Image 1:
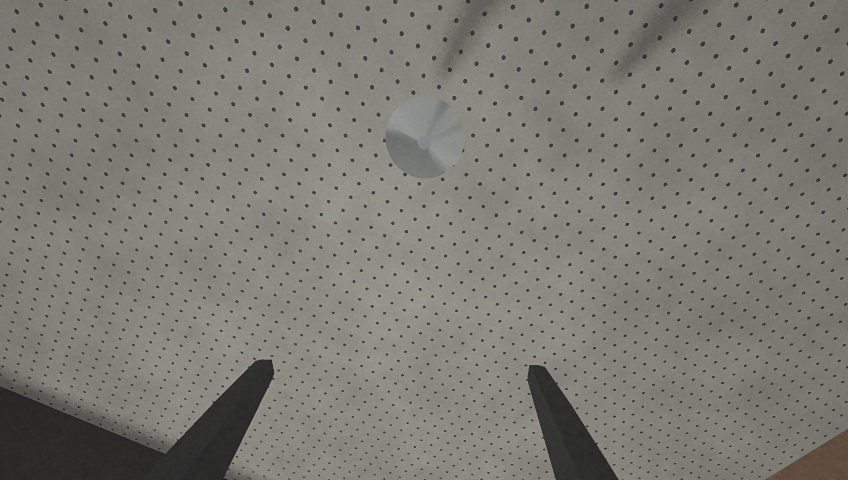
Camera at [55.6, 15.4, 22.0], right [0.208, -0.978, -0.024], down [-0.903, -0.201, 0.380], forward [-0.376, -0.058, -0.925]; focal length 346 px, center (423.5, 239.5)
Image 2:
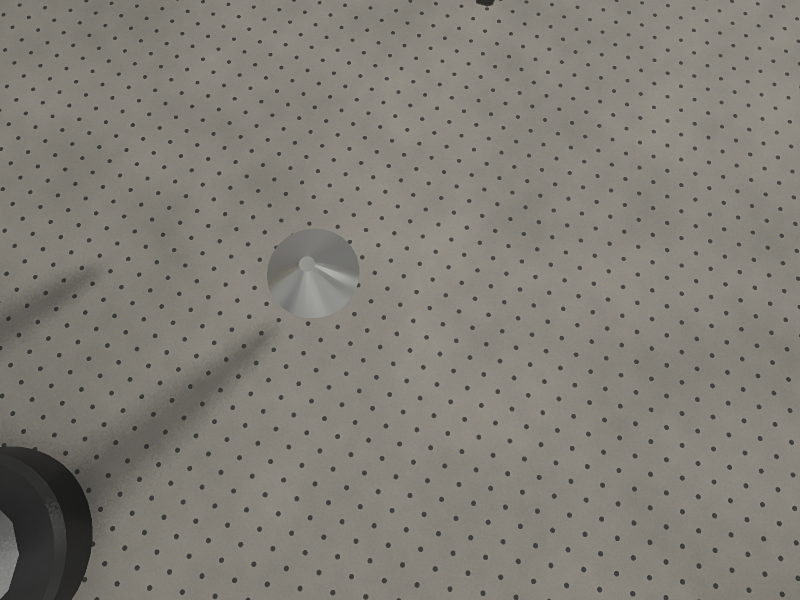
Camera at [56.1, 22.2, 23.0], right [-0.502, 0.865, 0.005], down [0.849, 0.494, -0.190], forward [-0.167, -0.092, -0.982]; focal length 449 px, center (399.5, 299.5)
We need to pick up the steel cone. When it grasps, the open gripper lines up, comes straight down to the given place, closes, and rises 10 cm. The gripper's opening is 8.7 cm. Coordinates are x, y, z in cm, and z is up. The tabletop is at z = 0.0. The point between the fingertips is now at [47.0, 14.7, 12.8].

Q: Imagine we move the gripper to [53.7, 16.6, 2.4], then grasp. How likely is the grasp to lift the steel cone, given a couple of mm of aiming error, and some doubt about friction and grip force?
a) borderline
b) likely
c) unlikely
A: c

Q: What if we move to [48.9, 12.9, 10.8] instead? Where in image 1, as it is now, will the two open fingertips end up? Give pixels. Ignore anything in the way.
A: [344, 297] and [576, 301]

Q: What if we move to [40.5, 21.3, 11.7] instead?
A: [122, 436] and [323, 441]

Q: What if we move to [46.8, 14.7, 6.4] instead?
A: [325, 280] and [495, 282]

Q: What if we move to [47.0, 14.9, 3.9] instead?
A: [335, 255] and [486, 257]
